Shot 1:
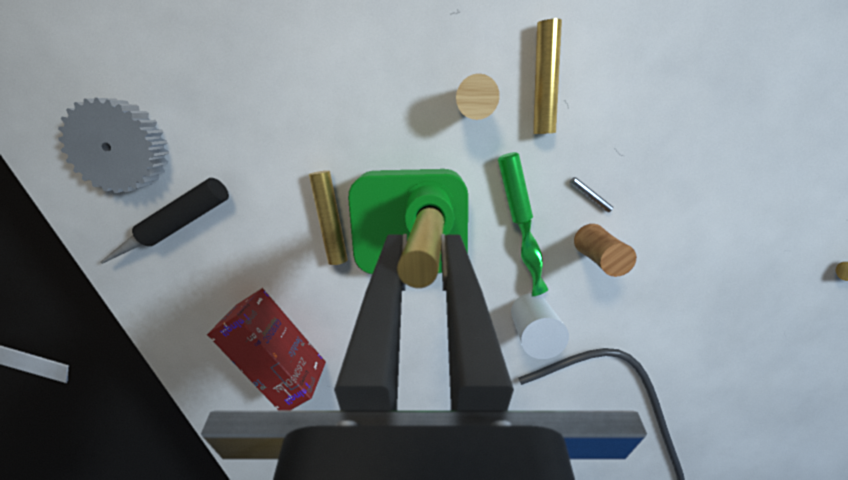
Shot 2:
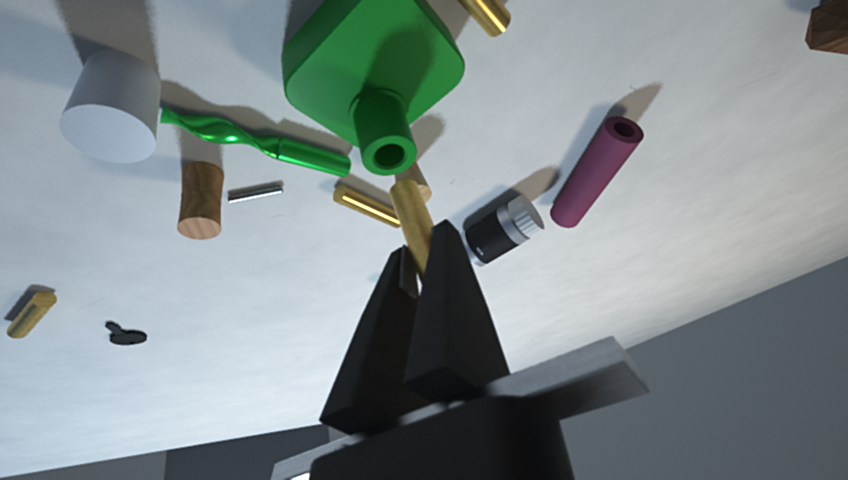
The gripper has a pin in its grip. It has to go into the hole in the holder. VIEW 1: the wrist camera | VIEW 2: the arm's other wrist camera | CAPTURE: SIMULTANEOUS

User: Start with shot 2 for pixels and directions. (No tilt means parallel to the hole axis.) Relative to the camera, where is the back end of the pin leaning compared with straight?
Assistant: Toward the camera
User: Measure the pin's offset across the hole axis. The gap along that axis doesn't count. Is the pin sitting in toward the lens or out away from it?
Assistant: out
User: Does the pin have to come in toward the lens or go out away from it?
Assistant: in
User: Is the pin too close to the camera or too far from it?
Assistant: Too far
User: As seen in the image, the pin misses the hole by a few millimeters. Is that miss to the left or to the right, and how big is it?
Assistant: To the right, 1.8 mm
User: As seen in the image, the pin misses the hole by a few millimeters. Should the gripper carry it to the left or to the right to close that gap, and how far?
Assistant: To the left, 1.8 mm
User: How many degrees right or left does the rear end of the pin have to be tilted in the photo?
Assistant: 4° left.
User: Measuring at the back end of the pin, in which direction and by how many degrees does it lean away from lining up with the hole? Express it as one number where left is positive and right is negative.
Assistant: -4°
